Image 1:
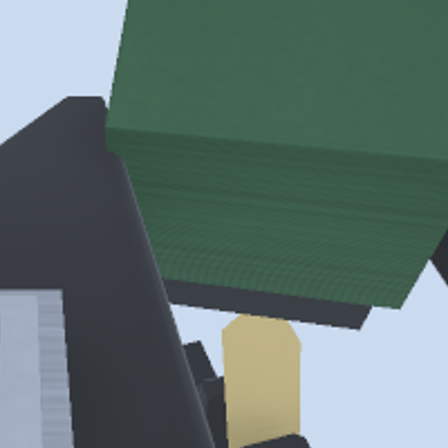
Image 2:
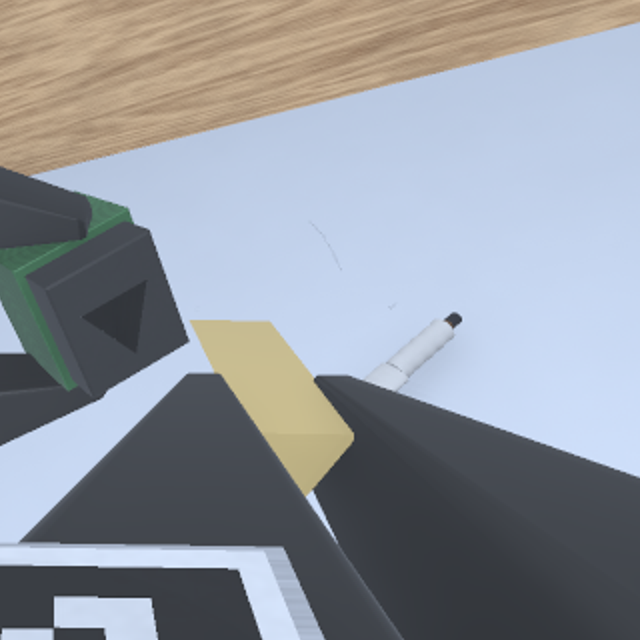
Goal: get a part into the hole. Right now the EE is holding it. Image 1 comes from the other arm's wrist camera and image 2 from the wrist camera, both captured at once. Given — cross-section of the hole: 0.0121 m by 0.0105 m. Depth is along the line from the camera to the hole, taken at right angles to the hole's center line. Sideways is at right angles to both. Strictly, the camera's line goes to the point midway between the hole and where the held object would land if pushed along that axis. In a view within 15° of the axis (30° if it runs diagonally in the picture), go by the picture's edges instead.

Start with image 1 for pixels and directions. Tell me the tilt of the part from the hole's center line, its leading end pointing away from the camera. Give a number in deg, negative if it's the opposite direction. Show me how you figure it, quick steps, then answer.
Leading end at (263, 319)
20 mm back along its center line: (265, 417)
If it were straight, that would be at (250, 370)
The difference has a component of 43.3 px toward the camera
At about 6.69 px/mm, that's 43.3 / 6.69 = 6.5 mm
Its tail end leans asin(6.5 / 20) = 19° that way, so its leading end points away from the camera
Answer: 19
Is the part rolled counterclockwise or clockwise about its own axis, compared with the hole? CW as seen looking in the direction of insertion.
Clockwise
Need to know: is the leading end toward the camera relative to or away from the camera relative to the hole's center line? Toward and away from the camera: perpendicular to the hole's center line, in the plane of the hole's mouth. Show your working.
Image 1: leading end at (263, 319), hole at (251, 229)
Image 2: leading end at (227, 342), hole at (121, 317)
Let g be the gap along the axis, d the offset away from image 1's camera, and s the offset to the right in image 1
s ≈ 3.5 mm
In image 1 it looks 11.1 mm out along the axis: 0.47 g - 0.88 d + 0.03 s = 11.1
In image 2 it looks 12.7 mm out along the axis: 0.5 g + 0.36 d - 0.79 s = 12.7
Solving: g = 28.8 mm, d = 2.9 mm
Answer: Away
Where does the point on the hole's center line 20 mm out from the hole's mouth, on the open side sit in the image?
(237, 305)
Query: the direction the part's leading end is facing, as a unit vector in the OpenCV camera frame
[-0.17, -0.82, -0.55]
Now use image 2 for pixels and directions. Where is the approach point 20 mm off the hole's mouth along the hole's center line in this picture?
(185, 355)
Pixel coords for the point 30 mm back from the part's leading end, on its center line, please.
(292, 456)
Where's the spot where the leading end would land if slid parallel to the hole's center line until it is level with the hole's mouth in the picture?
(125, 289)
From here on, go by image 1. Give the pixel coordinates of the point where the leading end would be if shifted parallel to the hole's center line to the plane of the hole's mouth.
(291, 214)
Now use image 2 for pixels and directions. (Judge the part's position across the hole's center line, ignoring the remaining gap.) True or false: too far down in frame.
False
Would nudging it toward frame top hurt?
Yes
